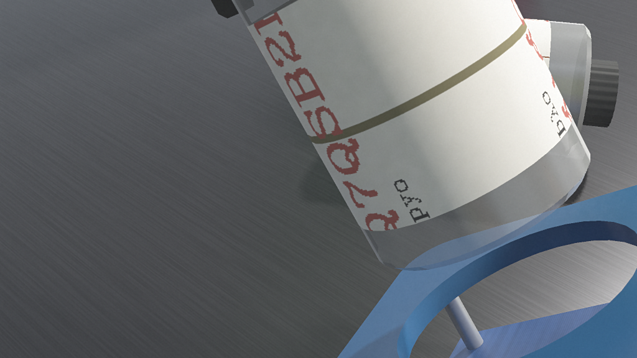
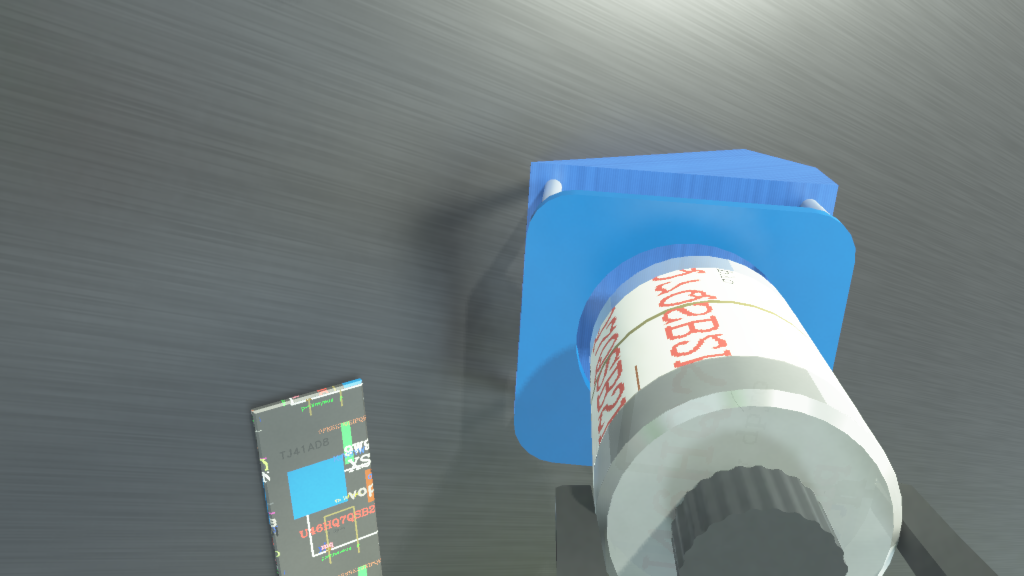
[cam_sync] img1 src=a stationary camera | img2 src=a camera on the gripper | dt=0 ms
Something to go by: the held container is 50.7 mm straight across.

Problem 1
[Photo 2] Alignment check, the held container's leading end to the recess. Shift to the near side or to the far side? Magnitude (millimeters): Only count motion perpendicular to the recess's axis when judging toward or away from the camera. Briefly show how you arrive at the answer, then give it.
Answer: Photo 2: leading end at (691, 350), recess at (682, 345)
Photo 1: leading end at (484, 210), recess at (513, 292)
Let g be the gap along the axis, d the offset away from photo 2's camera, and s the offset to the right in photo 2
s ≈ 2.0 mm
In photo 2 it looks 1.9 mm out along the axis: 0.41 g + 0.91 d - 0.01 s = 1.9
In photo 1 it looks 18.5 mm out along the axis: 0.92 g - 0.39 d - 0.06 s = 18.5
Solving: g = 17.7 mm, d = -5.9 mm
=> 5.9 mm to the far side
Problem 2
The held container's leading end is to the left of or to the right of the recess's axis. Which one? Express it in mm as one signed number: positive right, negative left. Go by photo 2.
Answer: 2.0
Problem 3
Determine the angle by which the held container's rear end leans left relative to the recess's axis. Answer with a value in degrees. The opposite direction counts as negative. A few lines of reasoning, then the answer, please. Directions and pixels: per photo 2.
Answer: Leading end at (691, 350)
50 mm back along its center line: (724, 455)
If it were straight, that would be at (722, 455)
The difference has a component of 1.6 px right
At about 5.27 px/mm, that's 1.6 / 5.27 = 0.3 mm
Its rear end leans asin(0.3 / 50) = 0° that way
=> 0
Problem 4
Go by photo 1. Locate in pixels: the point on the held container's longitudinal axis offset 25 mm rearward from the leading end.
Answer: (431, 111)
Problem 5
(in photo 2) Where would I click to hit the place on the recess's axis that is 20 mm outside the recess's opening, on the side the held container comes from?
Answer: (690, 377)
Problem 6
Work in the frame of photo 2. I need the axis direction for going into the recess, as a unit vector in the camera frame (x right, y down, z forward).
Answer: [0.08, -0.33, 0.94]
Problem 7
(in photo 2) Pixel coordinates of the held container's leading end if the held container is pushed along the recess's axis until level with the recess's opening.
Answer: (683, 323)
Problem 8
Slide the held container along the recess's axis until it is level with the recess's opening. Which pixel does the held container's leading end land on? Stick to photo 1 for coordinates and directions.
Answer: (520, 277)
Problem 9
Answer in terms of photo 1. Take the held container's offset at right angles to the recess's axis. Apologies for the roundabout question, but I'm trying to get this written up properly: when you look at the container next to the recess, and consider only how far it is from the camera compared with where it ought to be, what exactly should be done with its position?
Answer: Move it closer to the camera
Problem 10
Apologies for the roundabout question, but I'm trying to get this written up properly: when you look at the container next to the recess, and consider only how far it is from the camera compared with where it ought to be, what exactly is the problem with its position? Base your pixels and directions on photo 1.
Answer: It's too far from the camera
